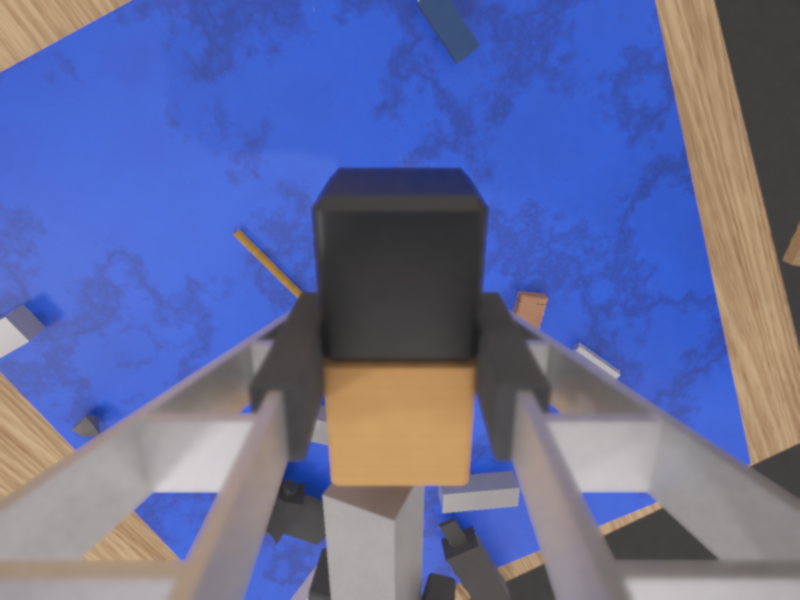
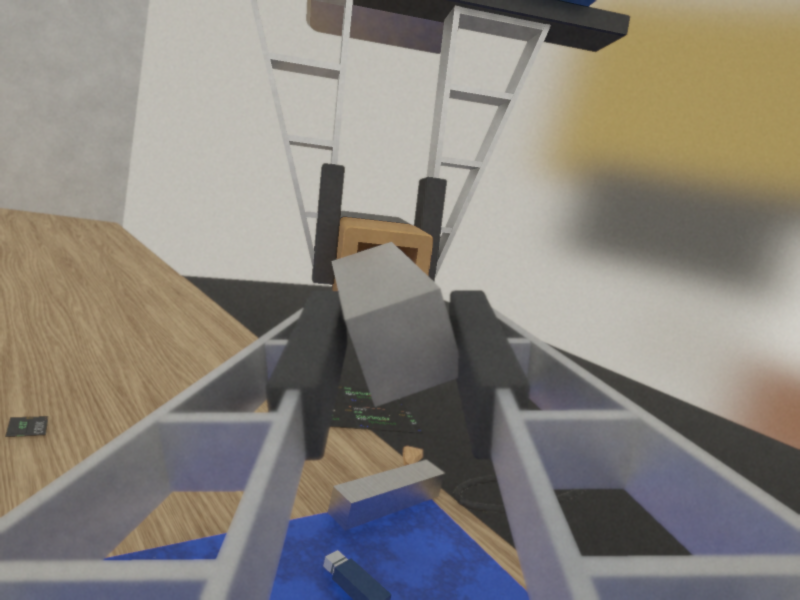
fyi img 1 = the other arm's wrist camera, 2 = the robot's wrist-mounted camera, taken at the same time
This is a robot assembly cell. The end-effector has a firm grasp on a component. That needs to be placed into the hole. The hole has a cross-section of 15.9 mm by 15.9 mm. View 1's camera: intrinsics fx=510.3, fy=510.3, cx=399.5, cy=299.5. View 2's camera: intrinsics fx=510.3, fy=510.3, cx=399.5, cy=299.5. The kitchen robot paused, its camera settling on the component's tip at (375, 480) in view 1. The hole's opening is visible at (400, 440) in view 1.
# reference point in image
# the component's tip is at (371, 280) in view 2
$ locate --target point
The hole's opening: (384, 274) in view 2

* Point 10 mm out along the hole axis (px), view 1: (400, 480)
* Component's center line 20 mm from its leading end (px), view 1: (377, 551)
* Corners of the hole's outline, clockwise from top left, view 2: (358, 241), (418, 248), (410, 306), (351, 301)
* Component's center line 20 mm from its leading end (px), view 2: (382, 301)
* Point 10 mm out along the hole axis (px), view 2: (390, 283)
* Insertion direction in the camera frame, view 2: [-0.17, -0.25, 0.95]
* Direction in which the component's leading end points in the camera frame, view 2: [-0.17, -0.25, 0.95]
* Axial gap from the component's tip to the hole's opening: 9.7 mm
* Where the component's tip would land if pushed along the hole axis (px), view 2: (366, 272)
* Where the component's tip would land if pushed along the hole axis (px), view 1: (374, 441)

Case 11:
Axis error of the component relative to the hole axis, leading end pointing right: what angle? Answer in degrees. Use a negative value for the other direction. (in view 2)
0

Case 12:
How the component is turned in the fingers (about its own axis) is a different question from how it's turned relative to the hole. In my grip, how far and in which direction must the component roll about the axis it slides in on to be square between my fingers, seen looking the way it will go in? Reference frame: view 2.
16° clockwise

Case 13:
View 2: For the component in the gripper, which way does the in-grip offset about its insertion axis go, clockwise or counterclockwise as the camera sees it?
counterclockwise

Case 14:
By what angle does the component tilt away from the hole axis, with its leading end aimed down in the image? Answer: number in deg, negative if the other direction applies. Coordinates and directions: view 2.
0

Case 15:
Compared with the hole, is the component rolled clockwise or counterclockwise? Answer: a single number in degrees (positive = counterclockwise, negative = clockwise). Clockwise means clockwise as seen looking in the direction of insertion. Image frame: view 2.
24

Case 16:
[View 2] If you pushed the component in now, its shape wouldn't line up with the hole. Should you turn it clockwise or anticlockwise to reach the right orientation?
Turn it clockwise.

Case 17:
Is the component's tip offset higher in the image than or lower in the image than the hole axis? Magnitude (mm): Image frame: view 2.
0.8 mm higher

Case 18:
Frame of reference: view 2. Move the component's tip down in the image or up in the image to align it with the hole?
Down
